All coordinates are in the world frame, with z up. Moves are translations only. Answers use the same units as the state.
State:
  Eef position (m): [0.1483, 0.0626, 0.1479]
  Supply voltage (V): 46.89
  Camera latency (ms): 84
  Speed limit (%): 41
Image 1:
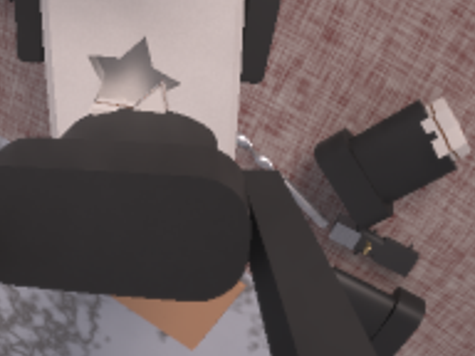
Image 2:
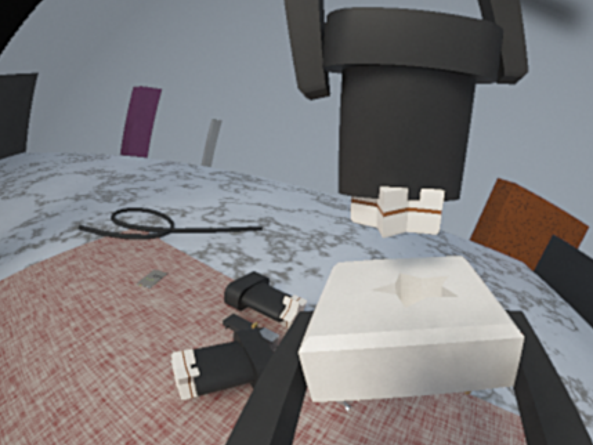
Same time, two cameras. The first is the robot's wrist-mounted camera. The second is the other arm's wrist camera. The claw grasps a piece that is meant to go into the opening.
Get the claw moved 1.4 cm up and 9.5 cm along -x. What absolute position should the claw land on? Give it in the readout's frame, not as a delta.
[0.0533, 0.0626, 0.1619]
